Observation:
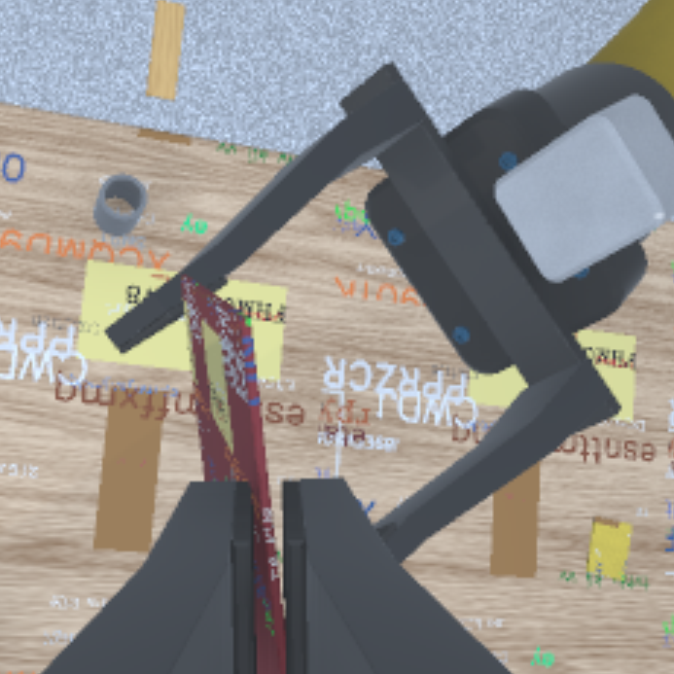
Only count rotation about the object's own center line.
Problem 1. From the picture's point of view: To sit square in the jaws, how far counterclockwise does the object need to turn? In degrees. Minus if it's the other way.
-5

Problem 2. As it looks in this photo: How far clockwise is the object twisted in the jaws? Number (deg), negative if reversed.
-5

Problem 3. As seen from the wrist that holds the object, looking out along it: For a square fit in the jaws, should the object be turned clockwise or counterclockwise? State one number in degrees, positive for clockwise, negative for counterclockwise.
5

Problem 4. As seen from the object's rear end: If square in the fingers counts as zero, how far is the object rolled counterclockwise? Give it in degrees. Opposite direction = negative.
5
